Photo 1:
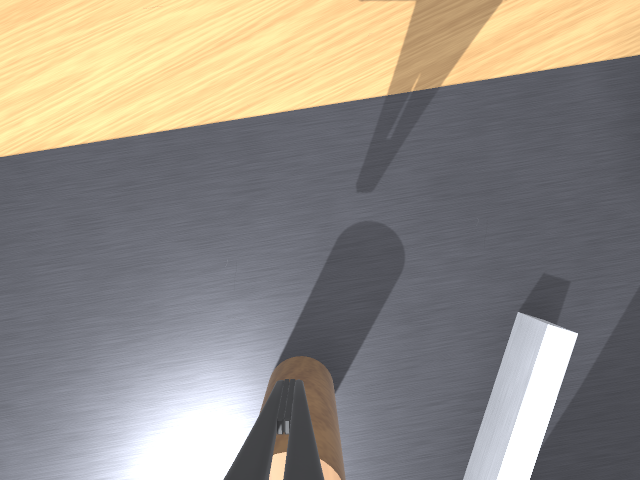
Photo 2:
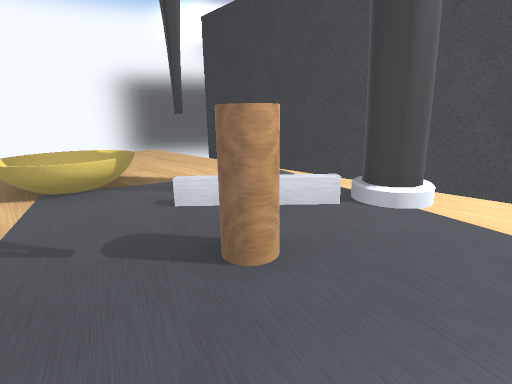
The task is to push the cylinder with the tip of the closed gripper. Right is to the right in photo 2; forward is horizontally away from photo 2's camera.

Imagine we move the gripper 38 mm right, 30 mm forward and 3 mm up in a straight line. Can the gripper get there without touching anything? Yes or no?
No
